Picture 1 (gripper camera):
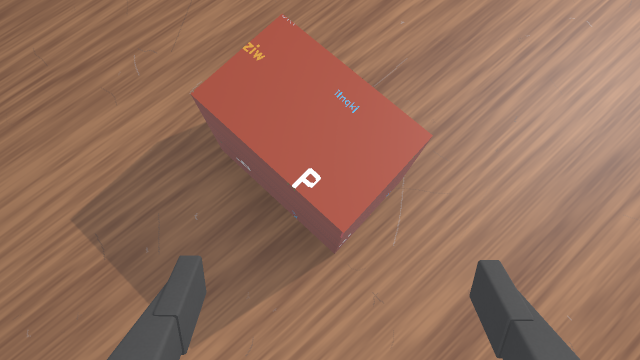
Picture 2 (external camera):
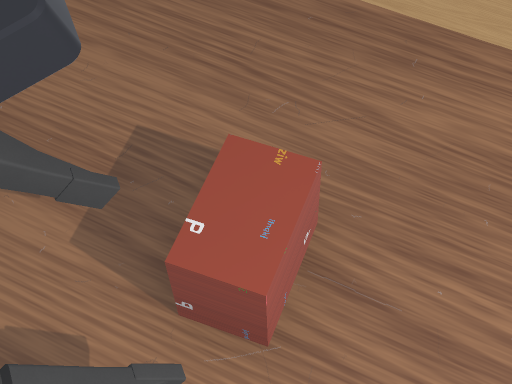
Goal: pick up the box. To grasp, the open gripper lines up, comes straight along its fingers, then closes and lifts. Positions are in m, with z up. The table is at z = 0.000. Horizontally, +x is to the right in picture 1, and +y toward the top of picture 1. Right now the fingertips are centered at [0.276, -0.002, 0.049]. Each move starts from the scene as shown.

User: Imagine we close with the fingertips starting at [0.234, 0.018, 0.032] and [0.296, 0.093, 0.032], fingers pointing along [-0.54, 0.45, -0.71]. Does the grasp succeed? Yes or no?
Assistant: Yes

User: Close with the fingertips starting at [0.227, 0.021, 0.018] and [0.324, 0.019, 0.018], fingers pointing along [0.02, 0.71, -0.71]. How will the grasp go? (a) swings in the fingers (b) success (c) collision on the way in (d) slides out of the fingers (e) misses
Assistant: d

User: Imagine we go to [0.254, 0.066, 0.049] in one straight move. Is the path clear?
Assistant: No.
